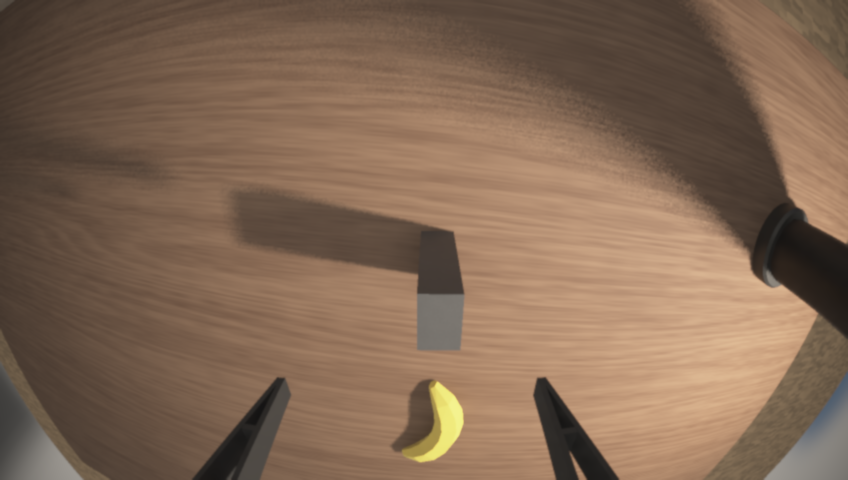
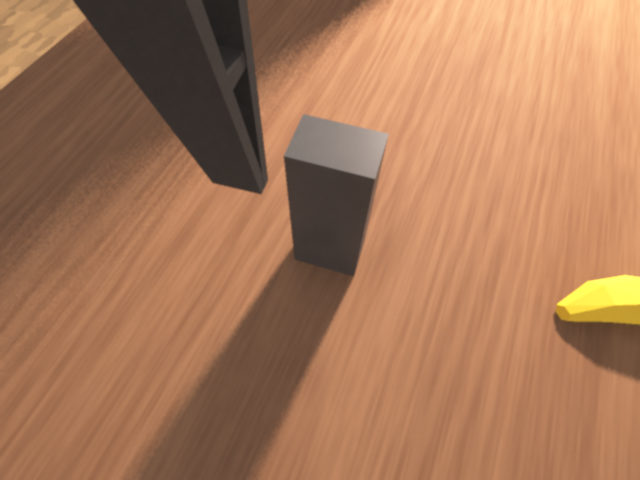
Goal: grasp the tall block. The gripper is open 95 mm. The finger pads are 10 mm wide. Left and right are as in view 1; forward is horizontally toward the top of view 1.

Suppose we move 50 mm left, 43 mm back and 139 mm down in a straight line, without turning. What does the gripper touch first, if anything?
The tall block
